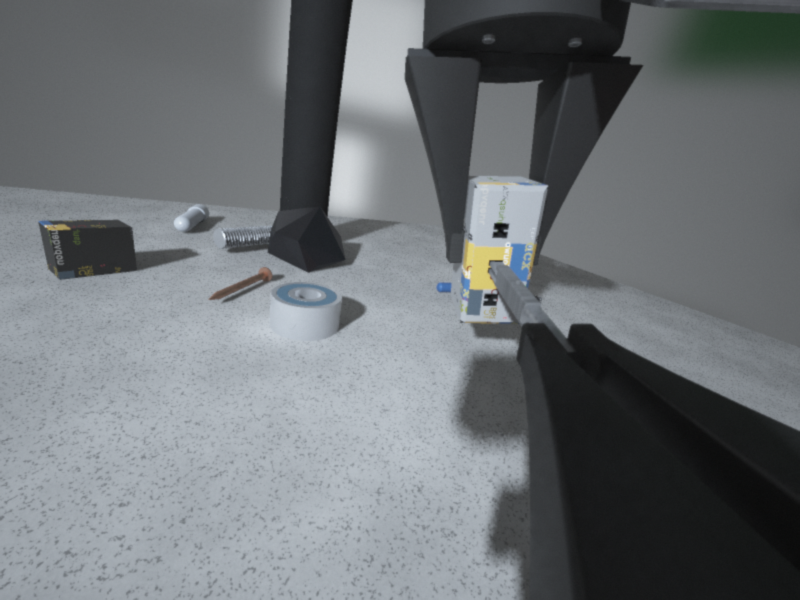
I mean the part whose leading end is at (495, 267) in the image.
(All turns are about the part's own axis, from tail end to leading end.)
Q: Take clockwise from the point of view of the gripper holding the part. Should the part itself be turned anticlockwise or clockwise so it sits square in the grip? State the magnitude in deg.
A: 0.0°
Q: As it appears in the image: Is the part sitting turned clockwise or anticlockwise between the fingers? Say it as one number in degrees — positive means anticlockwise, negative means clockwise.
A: 0.0
